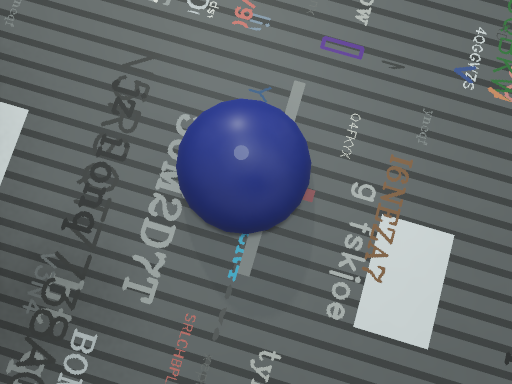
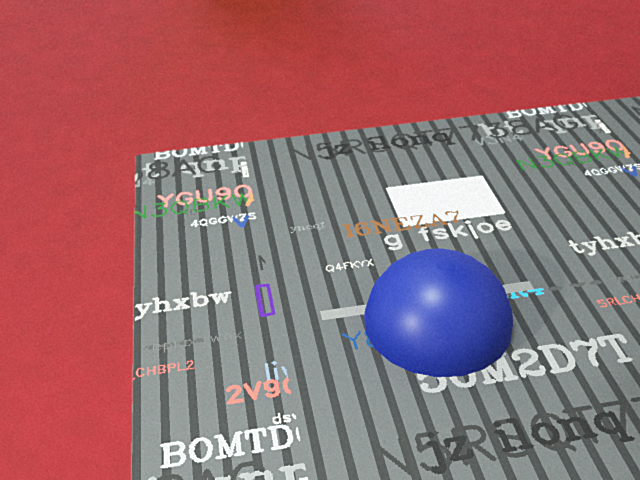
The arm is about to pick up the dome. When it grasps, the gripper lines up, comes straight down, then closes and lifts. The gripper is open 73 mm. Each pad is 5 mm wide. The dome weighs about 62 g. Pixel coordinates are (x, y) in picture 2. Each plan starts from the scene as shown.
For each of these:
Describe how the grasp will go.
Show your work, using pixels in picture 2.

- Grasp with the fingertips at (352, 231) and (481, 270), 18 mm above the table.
Way in: a finger hits the dome at (482, 265).
Answer: A finger hits the dome on the way in.

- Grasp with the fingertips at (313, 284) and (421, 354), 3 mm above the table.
Way in: a finger hits the dome at (430, 314).
Answer: A finger hits the dome on the way in.
